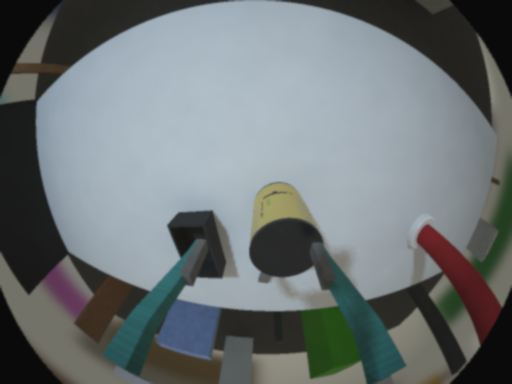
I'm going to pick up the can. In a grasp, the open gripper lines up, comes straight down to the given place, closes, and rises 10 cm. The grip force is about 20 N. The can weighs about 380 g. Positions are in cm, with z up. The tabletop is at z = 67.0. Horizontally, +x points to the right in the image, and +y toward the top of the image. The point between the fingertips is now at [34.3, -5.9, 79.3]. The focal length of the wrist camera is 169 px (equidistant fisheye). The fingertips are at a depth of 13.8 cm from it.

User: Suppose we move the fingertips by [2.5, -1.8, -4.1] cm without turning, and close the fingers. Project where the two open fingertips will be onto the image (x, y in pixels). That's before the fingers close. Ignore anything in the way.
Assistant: [241, 236] and [320, 236]

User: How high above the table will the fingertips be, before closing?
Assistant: 8.2 cm

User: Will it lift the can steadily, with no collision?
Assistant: Yes

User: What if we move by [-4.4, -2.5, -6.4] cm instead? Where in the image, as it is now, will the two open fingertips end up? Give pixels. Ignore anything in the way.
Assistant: [192, 227] and [260, 231]

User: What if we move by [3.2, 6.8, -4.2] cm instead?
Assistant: [246, 157] and [338, 161]
